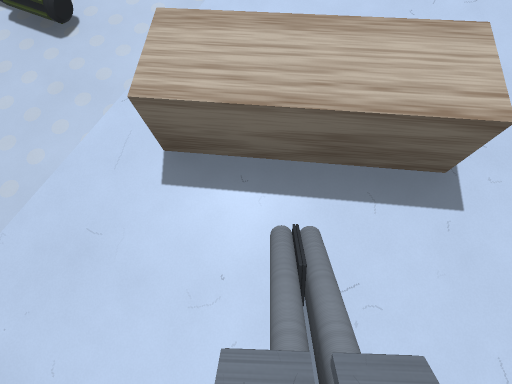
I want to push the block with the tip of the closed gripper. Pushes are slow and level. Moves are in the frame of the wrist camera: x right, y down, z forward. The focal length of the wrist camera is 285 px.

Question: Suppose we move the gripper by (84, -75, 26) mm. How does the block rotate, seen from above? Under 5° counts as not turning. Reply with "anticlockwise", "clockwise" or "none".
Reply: anticlockwise

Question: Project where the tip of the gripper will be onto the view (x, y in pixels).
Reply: (445, 91)
